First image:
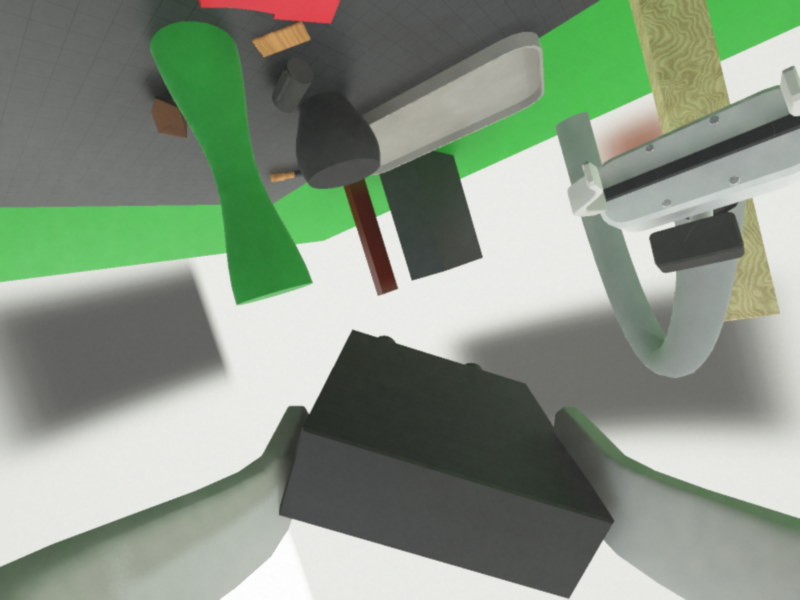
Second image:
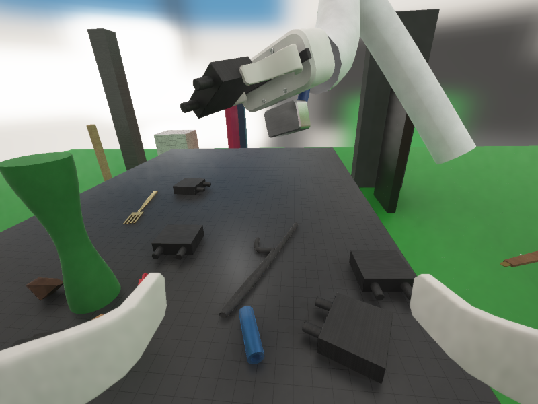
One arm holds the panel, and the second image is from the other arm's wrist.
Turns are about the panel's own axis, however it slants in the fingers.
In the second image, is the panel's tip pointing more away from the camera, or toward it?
toward
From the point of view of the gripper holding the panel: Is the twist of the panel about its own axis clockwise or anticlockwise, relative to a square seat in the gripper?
clockwise
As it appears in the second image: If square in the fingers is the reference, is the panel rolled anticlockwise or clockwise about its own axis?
anticlockwise
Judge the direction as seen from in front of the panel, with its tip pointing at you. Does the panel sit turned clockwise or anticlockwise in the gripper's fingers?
anticlockwise
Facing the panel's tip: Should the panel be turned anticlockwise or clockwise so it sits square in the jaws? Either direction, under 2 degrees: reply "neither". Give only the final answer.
clockwise
